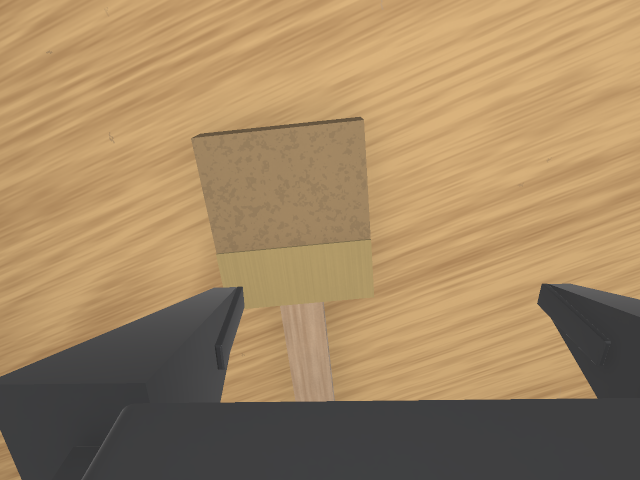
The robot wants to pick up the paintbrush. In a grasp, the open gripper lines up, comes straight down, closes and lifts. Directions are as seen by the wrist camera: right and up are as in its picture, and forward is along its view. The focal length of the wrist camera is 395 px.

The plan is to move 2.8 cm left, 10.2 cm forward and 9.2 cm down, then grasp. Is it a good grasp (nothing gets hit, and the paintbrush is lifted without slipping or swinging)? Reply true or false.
true

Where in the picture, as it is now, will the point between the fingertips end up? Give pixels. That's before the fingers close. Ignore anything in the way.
(301, 444)

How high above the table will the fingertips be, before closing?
0.6 cm
